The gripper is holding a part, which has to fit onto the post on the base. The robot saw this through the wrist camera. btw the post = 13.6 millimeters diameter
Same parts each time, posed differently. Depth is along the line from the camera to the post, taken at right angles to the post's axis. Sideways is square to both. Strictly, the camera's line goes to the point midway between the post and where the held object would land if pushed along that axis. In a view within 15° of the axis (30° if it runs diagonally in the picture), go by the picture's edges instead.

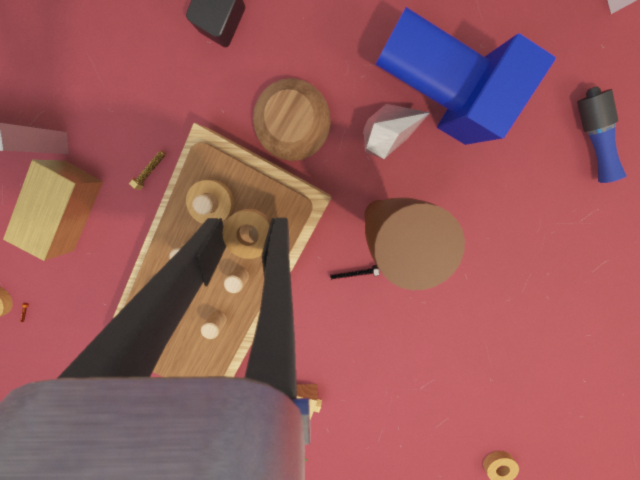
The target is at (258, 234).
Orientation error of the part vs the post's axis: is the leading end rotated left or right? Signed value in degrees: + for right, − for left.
-1
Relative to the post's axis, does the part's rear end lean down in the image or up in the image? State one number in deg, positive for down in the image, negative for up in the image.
2

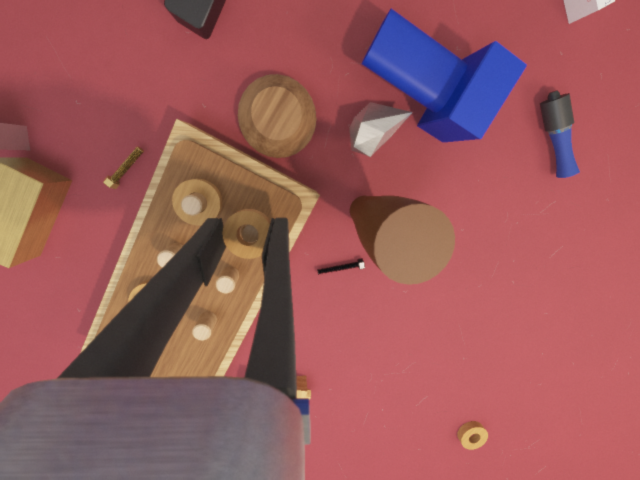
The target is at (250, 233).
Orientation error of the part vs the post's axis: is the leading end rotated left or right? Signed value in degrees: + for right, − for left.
5

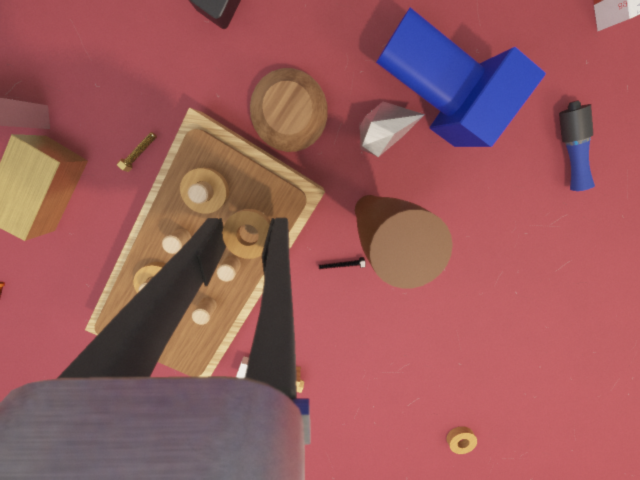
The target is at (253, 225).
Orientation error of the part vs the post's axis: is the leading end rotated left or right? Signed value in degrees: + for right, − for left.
2
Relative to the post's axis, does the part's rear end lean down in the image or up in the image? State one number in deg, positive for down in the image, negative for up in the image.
-2

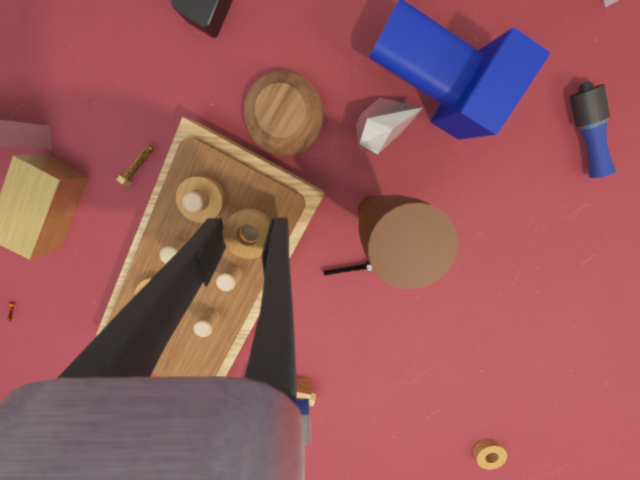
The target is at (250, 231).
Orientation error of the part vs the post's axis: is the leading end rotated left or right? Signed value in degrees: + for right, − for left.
0
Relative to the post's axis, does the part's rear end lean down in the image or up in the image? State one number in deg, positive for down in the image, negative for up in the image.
0

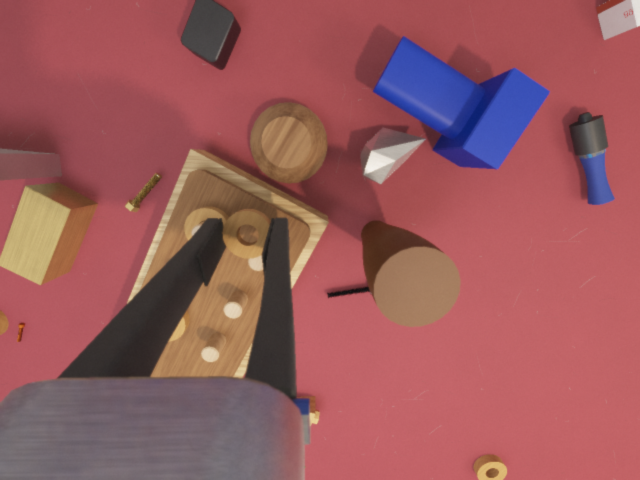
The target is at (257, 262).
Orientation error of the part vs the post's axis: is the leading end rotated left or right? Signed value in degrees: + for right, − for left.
0
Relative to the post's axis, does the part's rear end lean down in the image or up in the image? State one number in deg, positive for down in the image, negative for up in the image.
0

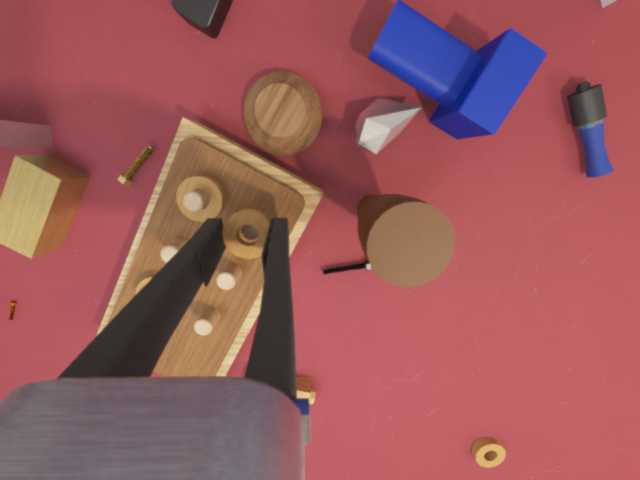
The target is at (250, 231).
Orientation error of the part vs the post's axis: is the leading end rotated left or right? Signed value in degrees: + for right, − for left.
-3
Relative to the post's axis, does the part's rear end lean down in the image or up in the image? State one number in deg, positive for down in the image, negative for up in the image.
0

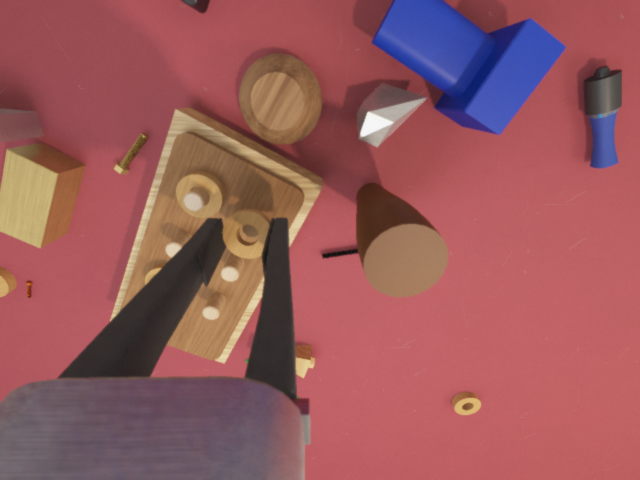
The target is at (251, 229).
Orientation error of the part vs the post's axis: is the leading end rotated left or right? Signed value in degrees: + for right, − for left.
5
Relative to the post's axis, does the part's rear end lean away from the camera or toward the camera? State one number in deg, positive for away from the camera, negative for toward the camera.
-10

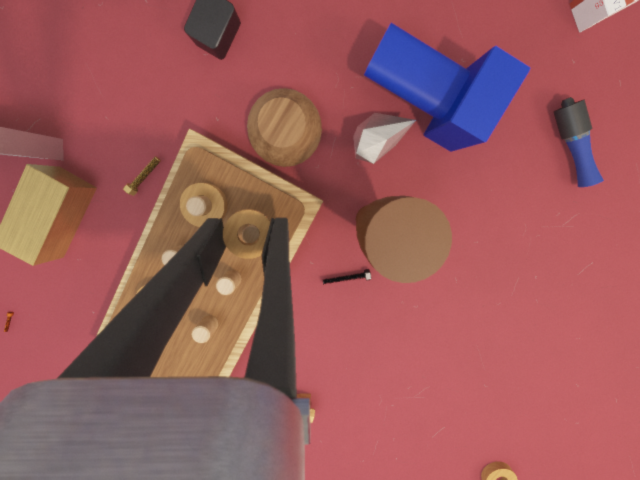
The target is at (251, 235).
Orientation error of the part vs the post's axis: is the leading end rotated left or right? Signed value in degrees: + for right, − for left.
-12
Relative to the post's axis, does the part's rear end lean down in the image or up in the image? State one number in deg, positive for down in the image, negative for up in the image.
1
